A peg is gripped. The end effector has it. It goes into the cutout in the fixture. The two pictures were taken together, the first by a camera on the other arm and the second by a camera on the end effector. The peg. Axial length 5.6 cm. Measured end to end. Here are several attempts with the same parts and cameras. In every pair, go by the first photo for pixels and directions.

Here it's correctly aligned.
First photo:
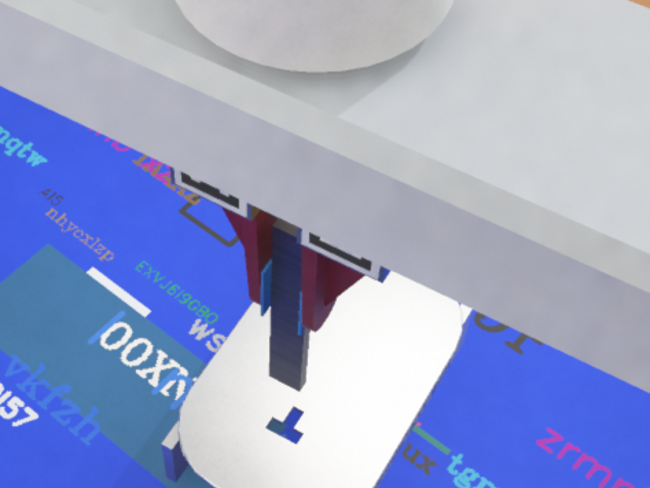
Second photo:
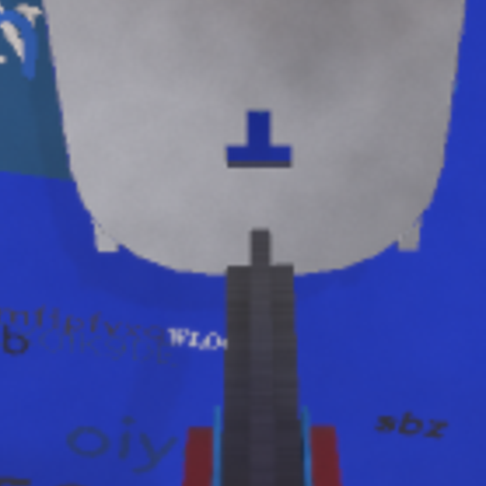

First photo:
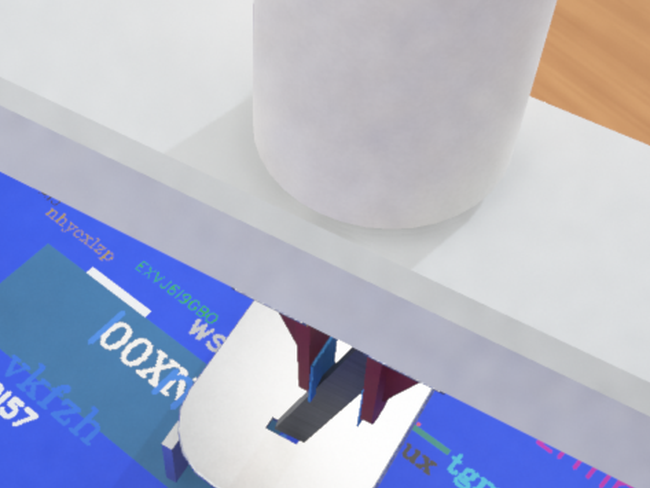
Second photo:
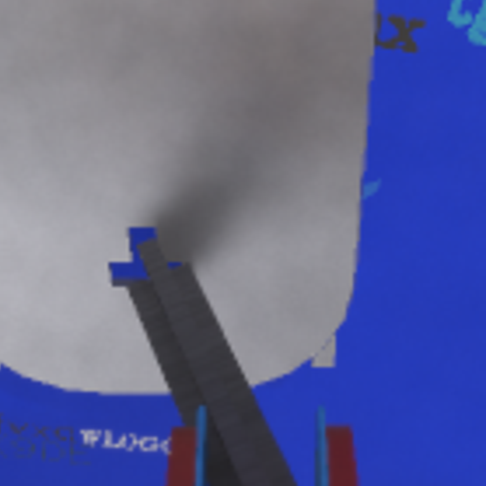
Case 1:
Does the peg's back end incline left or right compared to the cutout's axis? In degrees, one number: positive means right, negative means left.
17.1
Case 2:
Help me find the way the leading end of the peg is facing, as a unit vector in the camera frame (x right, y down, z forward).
[-0.29, 0.37, 0.88]
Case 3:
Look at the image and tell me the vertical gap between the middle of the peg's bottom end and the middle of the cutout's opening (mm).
2 mm
